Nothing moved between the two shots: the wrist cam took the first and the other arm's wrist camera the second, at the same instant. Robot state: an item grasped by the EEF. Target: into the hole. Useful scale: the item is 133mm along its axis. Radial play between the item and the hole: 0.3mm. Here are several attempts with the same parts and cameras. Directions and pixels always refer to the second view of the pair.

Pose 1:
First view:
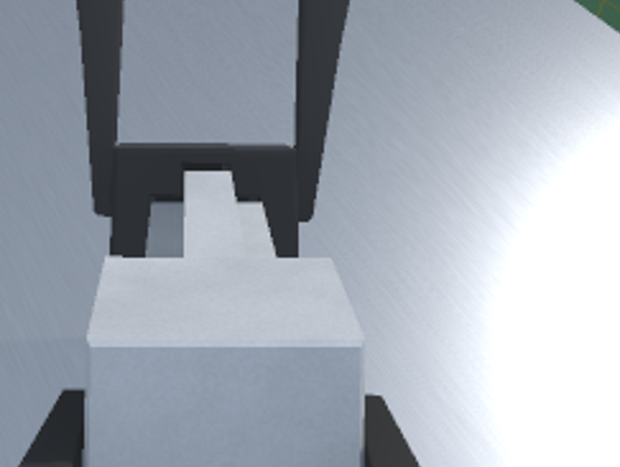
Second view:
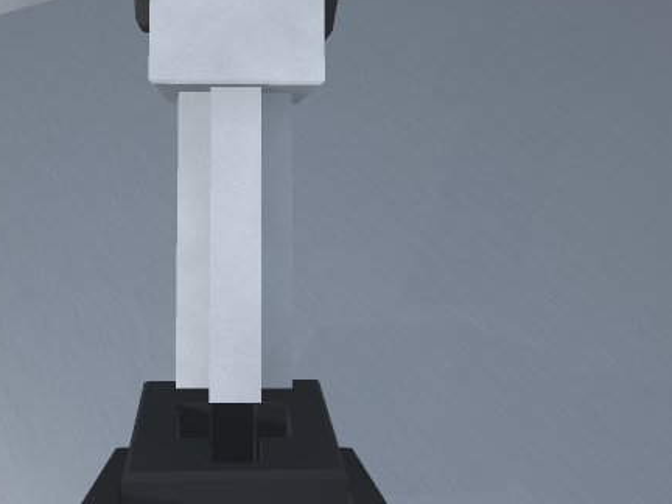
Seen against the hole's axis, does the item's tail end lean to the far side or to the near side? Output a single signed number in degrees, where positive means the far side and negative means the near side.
12
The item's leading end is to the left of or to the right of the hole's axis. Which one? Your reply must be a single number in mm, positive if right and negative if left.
-0.1
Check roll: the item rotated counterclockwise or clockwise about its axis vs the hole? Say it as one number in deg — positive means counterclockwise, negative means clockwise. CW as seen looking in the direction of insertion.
0
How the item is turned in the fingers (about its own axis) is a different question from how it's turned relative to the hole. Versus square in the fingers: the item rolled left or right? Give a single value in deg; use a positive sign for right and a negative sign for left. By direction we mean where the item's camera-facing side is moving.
0
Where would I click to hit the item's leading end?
x=233, y=378

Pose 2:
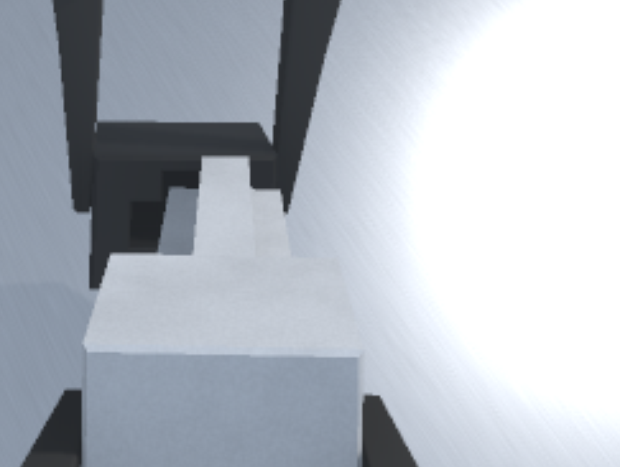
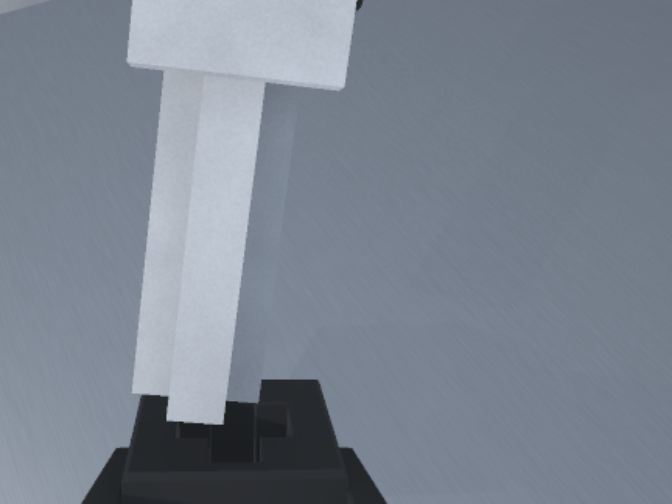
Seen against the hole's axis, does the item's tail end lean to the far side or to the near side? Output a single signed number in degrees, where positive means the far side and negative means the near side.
1
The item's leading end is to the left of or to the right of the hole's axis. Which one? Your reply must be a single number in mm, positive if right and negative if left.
-11.8
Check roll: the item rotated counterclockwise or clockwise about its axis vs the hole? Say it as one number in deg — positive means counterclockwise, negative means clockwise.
1
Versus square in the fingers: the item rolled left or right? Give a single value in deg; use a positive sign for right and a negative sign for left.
0
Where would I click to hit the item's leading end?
x=196, y=382

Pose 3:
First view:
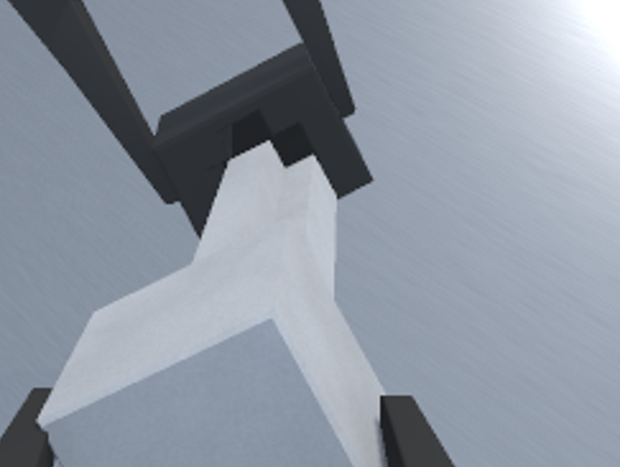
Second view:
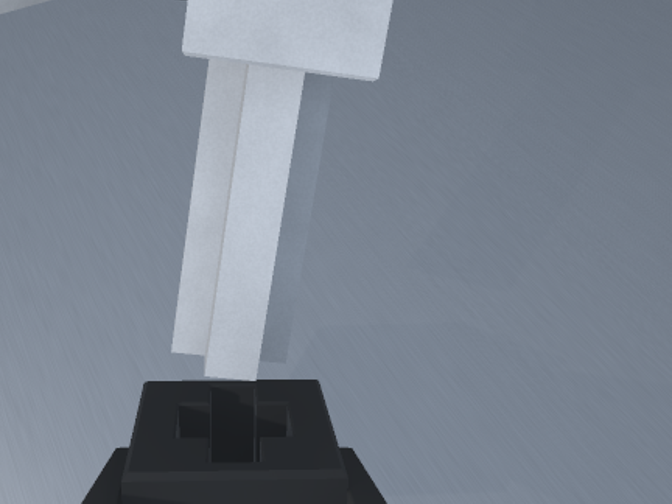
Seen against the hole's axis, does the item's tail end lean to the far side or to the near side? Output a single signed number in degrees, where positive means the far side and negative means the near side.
-1
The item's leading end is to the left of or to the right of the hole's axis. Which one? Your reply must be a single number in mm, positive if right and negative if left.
-1.9
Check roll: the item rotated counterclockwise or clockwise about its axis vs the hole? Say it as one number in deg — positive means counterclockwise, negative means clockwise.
1
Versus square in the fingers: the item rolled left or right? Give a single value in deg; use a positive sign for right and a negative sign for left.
30
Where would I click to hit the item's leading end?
x=228, y=344

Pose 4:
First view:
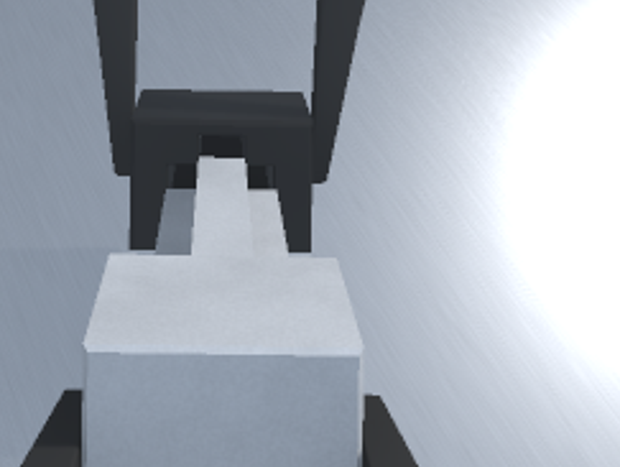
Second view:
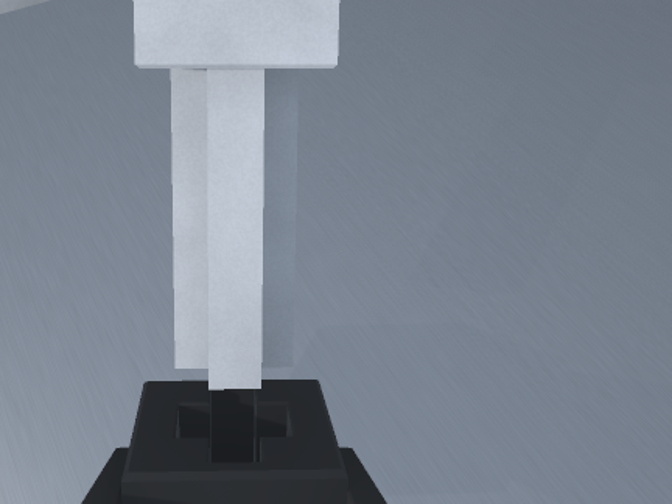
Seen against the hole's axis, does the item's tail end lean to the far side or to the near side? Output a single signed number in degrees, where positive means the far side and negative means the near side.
0
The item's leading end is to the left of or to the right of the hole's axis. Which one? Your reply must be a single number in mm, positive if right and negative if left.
-0.2
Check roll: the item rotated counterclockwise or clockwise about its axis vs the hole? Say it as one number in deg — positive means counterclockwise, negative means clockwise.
0
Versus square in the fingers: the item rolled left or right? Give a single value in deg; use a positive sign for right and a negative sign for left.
0
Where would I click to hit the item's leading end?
x=233, y=354

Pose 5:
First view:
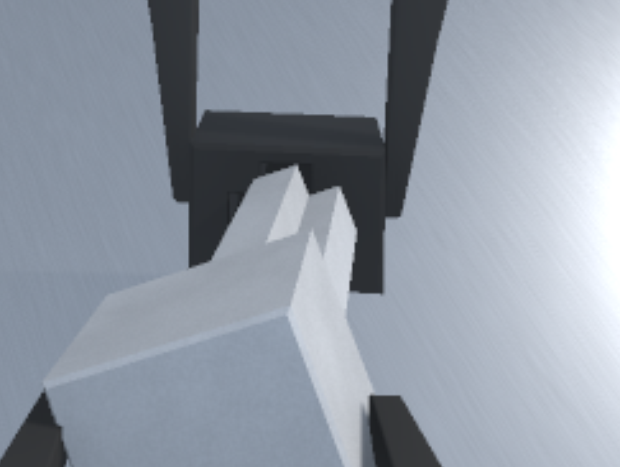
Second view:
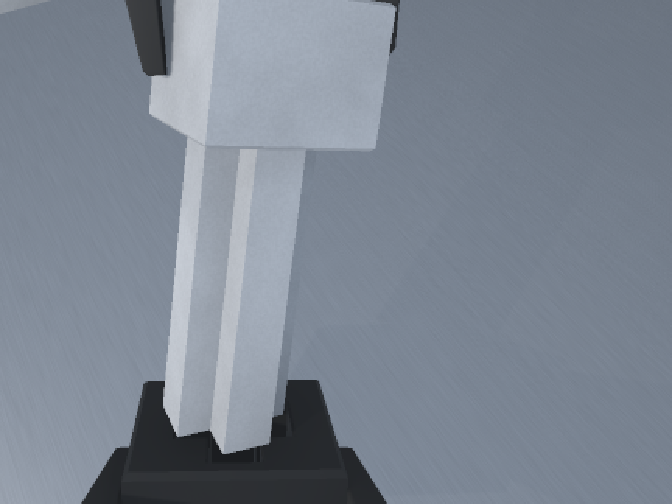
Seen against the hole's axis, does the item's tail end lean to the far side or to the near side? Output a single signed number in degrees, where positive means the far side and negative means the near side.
-1
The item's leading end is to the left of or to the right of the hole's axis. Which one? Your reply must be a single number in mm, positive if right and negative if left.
-3.5
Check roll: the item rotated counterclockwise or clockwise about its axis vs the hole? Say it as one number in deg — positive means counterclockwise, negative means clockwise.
23
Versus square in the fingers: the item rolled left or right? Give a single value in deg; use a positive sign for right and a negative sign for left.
22
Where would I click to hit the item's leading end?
x=223, y=409
